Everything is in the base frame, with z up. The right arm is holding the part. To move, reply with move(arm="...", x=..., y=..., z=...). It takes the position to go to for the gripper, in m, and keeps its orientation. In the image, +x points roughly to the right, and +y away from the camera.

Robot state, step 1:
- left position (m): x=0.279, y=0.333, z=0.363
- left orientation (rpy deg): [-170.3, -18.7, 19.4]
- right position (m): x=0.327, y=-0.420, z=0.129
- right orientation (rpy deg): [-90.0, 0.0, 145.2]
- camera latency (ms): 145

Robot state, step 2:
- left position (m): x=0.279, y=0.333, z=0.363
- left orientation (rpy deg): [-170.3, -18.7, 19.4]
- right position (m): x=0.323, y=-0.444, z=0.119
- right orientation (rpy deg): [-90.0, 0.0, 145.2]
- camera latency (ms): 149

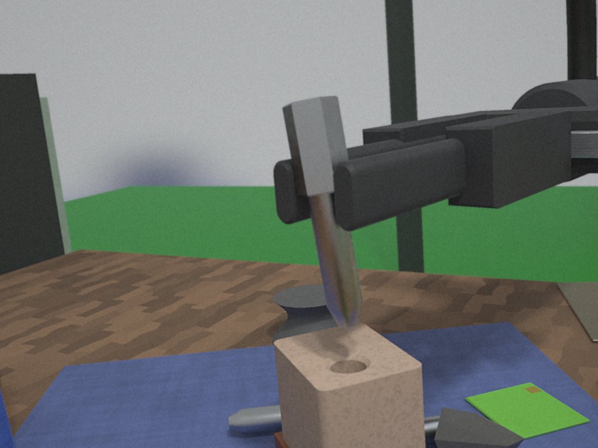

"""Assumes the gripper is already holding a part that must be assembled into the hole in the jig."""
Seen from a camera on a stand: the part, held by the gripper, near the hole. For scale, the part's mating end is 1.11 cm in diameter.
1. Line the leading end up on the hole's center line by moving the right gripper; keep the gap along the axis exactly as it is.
move(arm="right", x=0.322, y=-0.444, z=0.119)
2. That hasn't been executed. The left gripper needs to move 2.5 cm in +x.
move(arm="left", x=0.304, y=0.333, z=0.363)
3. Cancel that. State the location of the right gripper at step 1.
x=0.327, y=-0.420, z=0.129
